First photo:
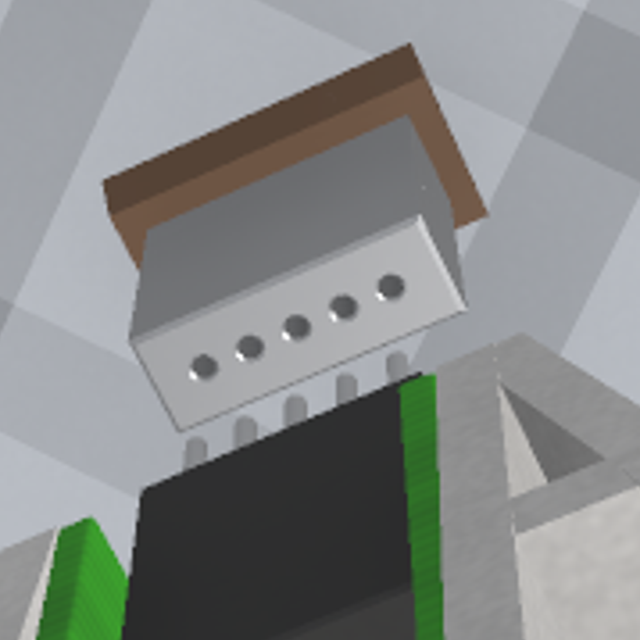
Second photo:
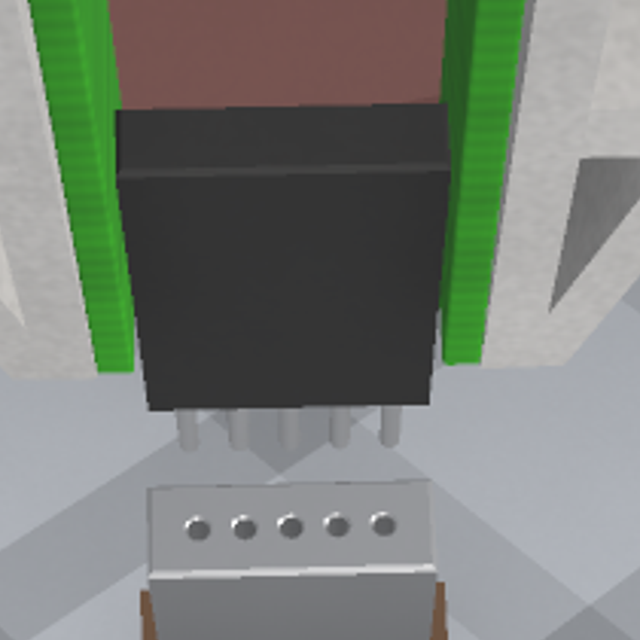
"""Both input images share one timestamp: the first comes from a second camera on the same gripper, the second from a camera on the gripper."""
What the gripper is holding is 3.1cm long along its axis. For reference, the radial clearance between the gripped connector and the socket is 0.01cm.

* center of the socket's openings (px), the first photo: (296, 328)
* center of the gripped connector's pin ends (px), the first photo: (296, 404)
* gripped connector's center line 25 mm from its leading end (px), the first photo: (294, 611)
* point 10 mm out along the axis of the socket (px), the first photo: (295, 392)
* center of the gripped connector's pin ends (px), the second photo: (289, 441)
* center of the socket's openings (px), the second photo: (291, 526)
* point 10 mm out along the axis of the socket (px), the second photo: (289, 455)
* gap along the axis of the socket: 11.7 mm
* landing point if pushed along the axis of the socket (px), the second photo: (291, 526)
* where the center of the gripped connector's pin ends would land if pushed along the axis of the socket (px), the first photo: (297, 328)

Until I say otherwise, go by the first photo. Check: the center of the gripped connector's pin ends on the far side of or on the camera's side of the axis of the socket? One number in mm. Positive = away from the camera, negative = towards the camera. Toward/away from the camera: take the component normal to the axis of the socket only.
0.0
